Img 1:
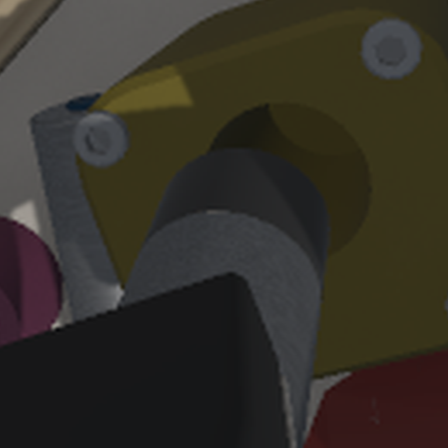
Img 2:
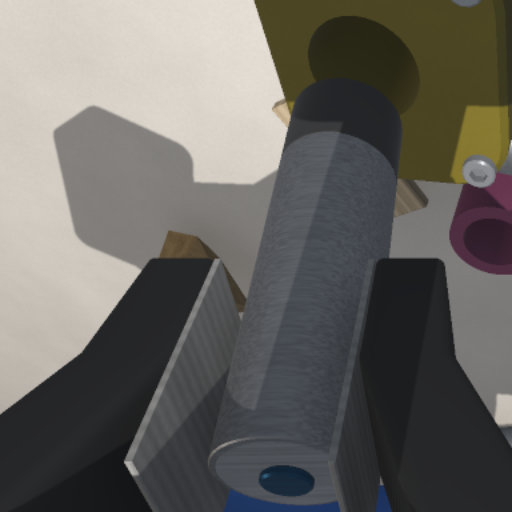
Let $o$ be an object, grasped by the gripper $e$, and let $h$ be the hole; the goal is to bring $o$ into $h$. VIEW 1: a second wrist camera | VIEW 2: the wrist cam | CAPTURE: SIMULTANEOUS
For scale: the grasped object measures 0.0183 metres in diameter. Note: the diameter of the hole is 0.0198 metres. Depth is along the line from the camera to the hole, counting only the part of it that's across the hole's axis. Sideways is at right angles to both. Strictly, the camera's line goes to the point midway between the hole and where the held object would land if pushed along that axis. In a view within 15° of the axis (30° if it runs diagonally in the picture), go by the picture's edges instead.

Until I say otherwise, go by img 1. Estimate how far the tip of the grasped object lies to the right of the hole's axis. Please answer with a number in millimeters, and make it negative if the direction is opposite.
-2.2
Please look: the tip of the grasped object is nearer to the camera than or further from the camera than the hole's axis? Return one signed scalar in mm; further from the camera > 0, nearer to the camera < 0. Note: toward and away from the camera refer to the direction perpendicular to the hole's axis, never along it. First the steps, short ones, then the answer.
Img 1: leading end at [244, 223], hole at [285, 185]
Img 2: leading end at [348, 125], hole at [364, 71]
Let g be the gap along the axis, d the offset away from img 1's camera, and s the offset to the right in img 1
s ≈ -2.2 mm
In img 1 it looks 5.5 mm out along the axis: 0.35 g + 0.94 d + 0.02 s = 5.5
In img 2 it looks 8.8 mm out along the axis: 0.63 g + 0.17 d - 0.76 s = 8.8
Solving: g = 10.8 mm, d = 1.9 mm
=> 1.9
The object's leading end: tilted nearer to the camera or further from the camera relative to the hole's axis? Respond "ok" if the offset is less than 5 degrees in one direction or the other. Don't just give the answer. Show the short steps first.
Leading end at [244, 223]
10 mm back along its center line: [230, 274]
If it were straight, that would be at [225, 258]
The difference has a component of 12.7 px further from the camera
At about 9.3 px/mm, that's 12.7 / 9.3 = 1.4 mm
Its tail end leans asin(1.4 / 10) = 8° that way, so its leading end points nearer to the camera
=> nearer
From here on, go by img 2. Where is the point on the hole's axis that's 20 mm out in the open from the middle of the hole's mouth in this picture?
[328, 145]
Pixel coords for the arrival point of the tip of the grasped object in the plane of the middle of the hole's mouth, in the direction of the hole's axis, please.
[366, 85]
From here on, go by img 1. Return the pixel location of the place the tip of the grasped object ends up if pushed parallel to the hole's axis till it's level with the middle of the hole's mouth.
[262, 190]
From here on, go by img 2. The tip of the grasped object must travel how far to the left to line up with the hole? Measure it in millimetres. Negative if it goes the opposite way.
1.3
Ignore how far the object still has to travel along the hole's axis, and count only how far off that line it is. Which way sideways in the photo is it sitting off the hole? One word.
right
